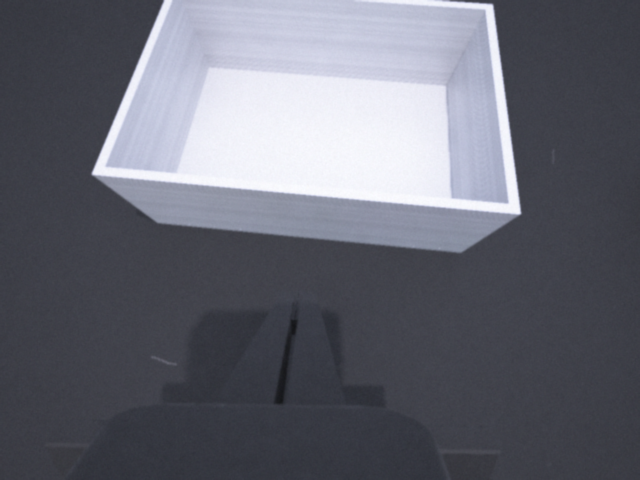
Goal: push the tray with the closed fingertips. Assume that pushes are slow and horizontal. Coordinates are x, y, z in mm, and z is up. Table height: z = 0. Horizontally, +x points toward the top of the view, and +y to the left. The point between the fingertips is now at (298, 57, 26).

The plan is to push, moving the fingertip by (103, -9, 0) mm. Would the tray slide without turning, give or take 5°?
Yes

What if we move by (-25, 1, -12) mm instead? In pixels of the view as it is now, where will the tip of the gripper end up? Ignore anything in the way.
(298, 355)

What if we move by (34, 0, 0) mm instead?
(300, 228)

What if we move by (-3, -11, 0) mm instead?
(322, 303)

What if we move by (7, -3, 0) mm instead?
(305, 282)
